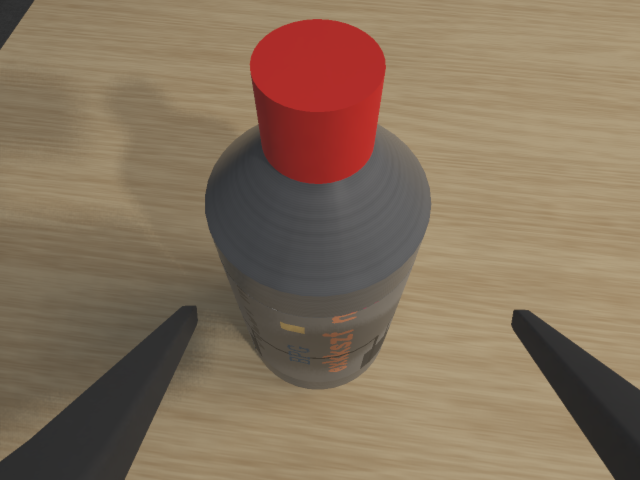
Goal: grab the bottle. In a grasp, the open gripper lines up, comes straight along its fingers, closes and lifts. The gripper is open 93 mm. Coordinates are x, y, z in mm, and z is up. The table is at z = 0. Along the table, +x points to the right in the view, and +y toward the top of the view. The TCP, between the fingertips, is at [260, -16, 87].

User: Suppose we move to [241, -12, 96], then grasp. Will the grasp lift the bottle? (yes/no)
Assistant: no
